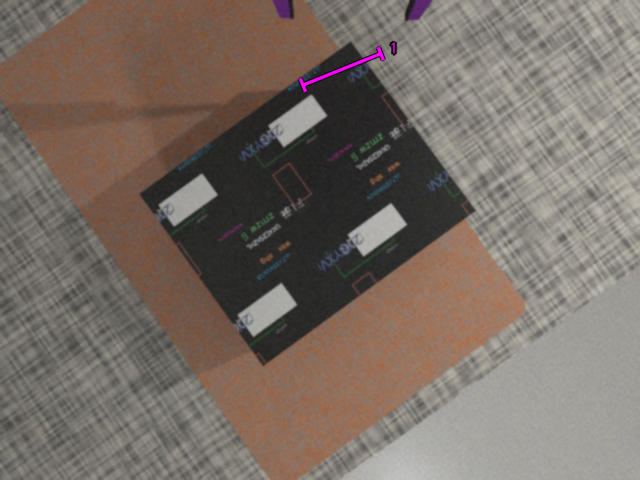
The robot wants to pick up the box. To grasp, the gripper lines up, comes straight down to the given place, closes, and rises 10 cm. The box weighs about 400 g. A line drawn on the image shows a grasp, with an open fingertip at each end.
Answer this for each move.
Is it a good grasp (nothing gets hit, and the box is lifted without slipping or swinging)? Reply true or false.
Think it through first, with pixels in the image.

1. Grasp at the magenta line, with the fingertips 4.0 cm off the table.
Open fingertips: (302, 85) and (380, 53)
Way in: clear.
The fingers overlap it by 2.9 cm from their tips.
They meet a corner or a slope.
That's too steep for friction to hold.
Answer: false
